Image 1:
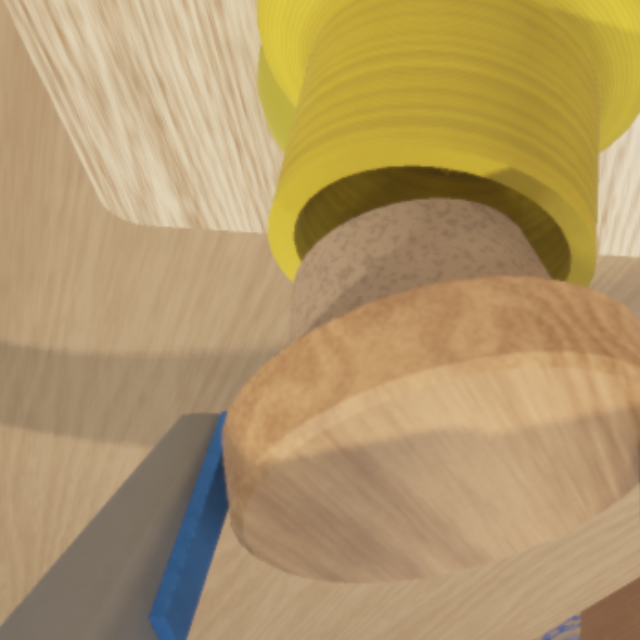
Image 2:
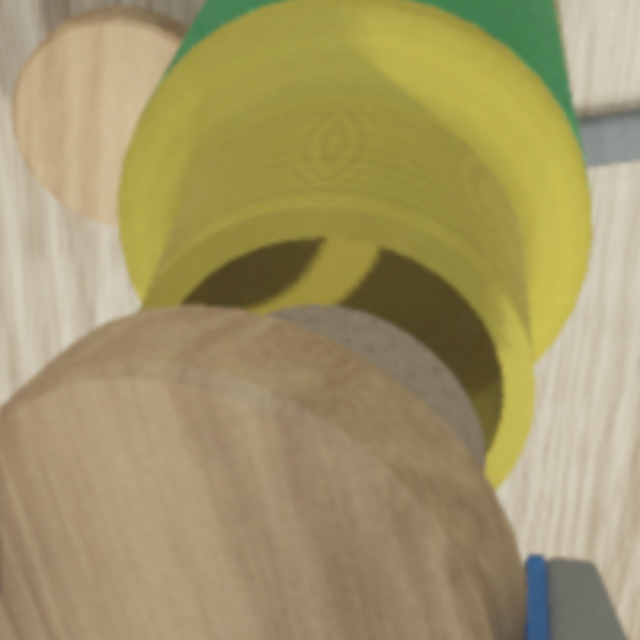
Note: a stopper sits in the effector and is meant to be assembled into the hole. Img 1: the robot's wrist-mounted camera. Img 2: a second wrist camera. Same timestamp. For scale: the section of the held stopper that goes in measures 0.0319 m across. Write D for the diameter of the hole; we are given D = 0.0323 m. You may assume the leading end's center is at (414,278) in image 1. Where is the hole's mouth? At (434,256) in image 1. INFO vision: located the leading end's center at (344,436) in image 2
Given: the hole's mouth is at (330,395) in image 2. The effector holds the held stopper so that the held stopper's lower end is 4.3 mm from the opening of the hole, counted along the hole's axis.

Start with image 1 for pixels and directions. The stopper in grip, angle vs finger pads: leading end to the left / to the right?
Left
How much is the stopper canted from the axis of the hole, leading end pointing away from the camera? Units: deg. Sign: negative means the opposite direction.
4
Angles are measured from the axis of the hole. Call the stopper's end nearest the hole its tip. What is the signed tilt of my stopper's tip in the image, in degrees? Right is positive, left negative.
-18°
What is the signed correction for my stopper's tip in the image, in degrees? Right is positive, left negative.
18°
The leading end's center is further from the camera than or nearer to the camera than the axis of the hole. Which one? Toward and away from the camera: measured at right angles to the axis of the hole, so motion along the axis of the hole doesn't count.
Nearer
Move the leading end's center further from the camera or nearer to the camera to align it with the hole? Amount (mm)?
1.3 mm further
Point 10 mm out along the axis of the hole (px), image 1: (424,328)
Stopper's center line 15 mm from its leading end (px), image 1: (442,389)
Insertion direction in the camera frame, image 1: [0.02, -0.82, 0.57]
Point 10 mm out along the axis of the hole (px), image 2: (320,456)
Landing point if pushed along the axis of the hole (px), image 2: (348,410)
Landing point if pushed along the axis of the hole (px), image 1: (418,247)
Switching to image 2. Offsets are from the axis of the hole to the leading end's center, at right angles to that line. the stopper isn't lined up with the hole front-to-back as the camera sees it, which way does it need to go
forward, toward the camera
